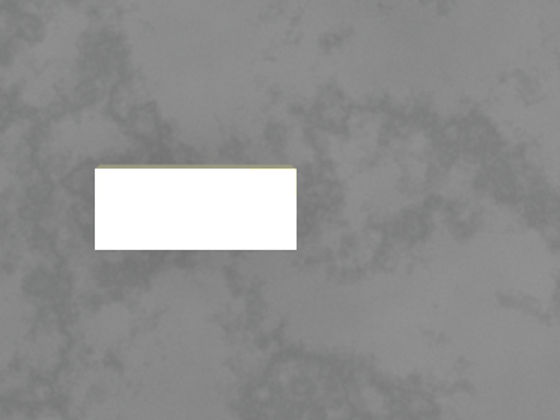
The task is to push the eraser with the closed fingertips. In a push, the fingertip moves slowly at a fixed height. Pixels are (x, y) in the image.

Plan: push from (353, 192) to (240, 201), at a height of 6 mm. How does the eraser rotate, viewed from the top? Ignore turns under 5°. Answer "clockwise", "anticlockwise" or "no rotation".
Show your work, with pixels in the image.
In the image, it goes mostly left.
The center of mass is at (195, 206).
The push's line passes through the center of mass.
Pushing left, through the center of mass, slides it with almost no turn.
Answer: no rotation
